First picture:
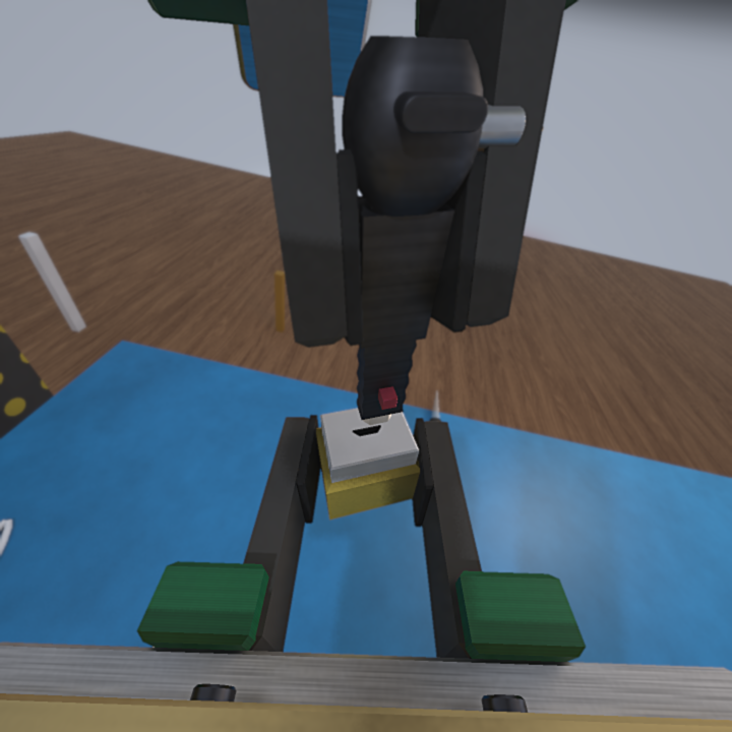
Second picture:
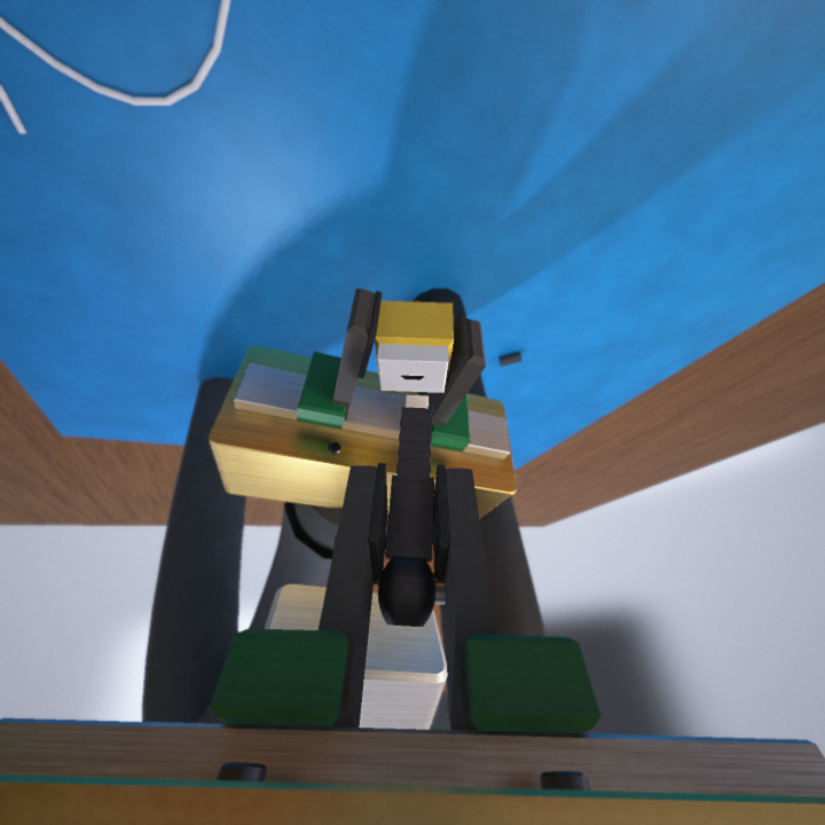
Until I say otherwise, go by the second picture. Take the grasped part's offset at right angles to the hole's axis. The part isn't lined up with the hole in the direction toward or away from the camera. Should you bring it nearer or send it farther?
Nearer
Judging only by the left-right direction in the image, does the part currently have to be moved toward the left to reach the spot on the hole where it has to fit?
Yes
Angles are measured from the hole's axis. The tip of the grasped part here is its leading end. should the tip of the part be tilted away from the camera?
yes
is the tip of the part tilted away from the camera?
no
